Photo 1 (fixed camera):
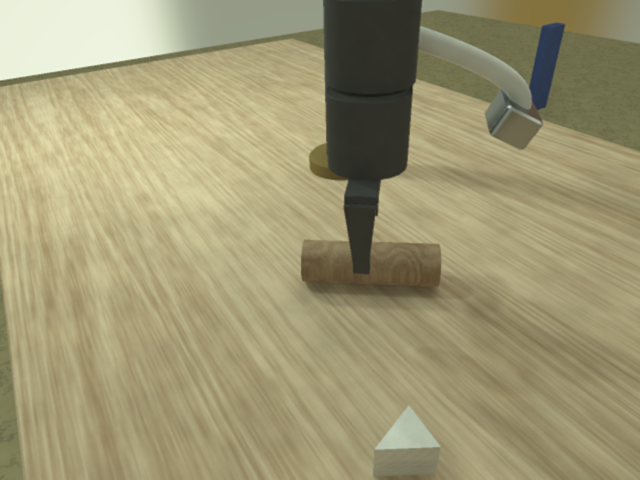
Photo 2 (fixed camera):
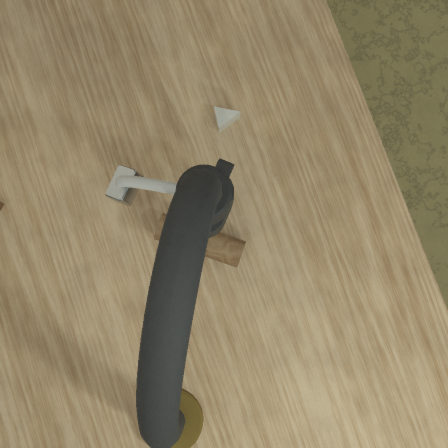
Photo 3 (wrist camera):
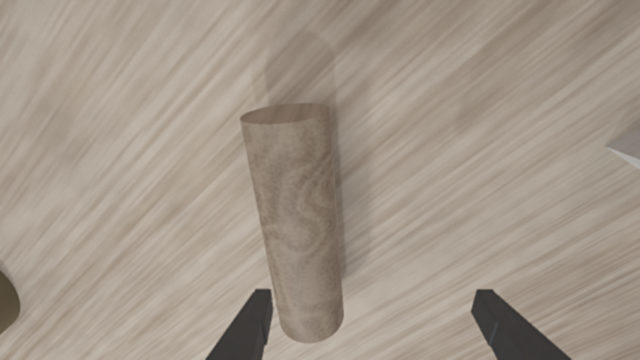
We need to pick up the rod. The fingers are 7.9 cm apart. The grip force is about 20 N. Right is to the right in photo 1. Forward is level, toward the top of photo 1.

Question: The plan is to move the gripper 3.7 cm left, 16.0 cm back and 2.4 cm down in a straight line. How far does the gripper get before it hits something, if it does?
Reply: All the way
